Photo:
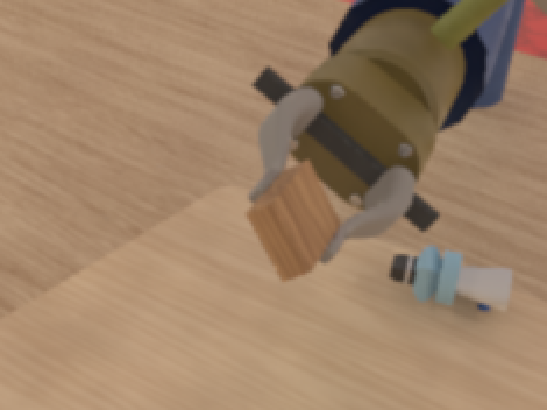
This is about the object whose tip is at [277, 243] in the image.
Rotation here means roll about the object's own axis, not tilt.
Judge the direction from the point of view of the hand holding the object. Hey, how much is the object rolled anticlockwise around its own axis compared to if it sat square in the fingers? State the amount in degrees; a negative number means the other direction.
22.7
